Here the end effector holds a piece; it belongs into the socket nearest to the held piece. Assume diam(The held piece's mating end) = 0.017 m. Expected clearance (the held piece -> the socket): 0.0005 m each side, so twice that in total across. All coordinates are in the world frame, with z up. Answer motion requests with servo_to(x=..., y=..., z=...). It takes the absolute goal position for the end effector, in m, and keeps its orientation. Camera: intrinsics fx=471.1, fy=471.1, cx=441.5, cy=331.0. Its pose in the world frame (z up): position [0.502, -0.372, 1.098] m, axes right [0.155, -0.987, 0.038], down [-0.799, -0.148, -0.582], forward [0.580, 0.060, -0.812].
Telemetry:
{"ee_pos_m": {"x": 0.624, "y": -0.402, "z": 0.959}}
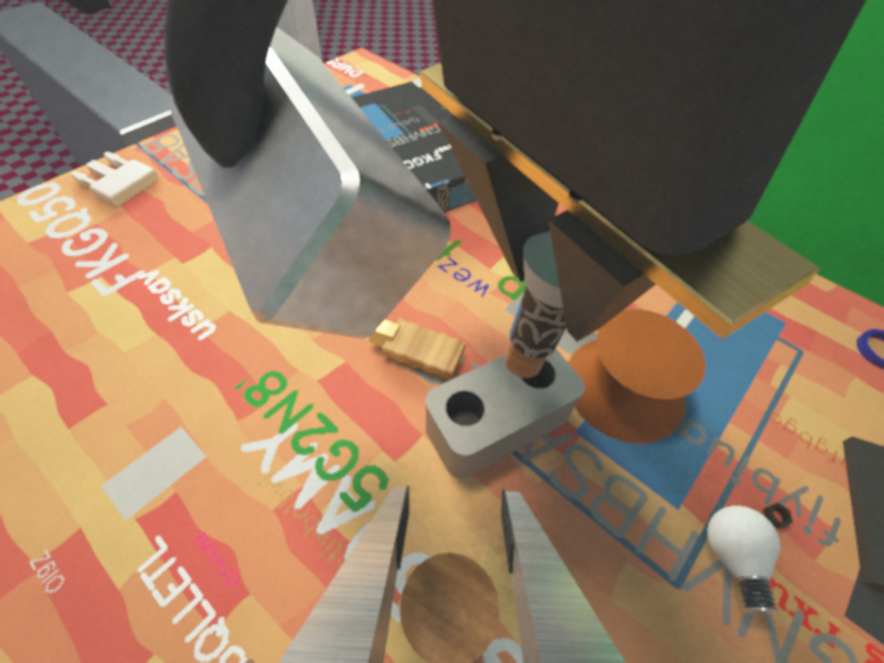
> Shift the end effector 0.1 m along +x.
servo_to(x=0.724, y=-0.402, z=0.959)
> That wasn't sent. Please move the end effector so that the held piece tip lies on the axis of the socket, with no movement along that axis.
servo_to(x=0.627, y=-0.411, z=0.959)
